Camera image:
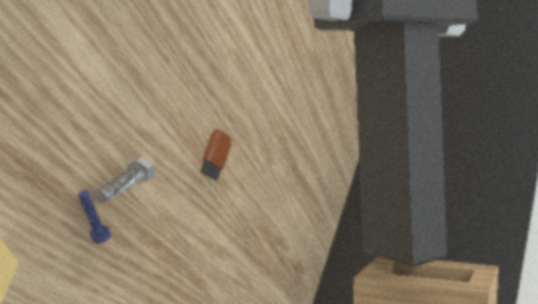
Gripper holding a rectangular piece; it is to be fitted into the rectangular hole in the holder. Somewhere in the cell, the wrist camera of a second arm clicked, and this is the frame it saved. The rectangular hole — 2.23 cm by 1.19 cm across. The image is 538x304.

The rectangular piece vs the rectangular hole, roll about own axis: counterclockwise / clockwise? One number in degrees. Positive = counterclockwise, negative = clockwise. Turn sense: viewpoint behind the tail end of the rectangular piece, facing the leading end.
-37
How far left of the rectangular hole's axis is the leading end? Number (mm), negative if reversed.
+6.9
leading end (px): (403, 255)
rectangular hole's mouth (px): (429, 271)
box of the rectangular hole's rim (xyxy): [382, 261, 475, 282]
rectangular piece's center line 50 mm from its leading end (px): (396, 65)
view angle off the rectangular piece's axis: 75 degrees
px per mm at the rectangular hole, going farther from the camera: 1.1
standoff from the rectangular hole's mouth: 3.2 mm
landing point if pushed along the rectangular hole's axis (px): (403, 268)
